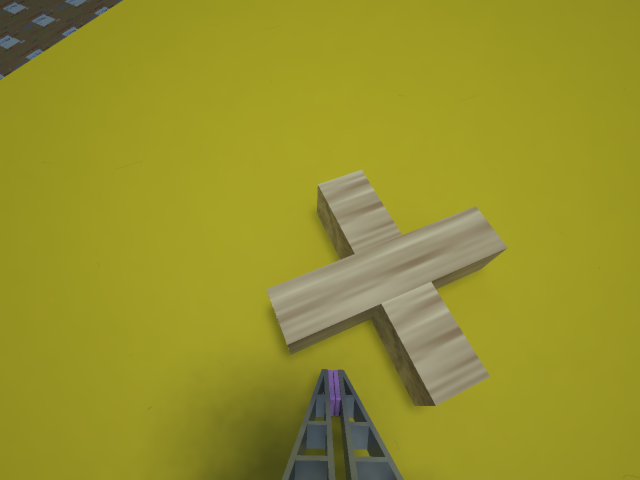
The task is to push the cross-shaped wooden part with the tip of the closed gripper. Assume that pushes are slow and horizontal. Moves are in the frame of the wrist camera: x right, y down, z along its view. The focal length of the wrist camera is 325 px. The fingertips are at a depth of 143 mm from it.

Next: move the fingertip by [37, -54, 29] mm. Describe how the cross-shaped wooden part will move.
It slides along with almost no turn.
